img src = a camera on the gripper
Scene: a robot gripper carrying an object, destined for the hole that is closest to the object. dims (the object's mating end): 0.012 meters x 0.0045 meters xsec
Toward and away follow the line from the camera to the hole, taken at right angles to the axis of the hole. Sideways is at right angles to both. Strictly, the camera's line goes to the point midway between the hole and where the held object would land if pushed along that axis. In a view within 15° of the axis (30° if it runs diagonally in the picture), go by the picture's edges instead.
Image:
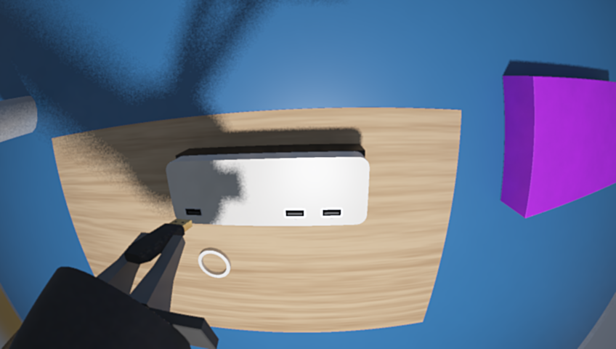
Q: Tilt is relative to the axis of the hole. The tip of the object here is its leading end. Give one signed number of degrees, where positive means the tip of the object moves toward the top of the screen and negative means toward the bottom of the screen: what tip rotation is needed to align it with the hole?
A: 8
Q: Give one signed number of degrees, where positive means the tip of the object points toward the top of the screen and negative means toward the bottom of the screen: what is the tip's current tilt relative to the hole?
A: -8
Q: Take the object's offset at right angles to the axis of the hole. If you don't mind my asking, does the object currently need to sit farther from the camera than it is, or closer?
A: farther
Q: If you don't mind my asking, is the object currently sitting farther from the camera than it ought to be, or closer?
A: closer
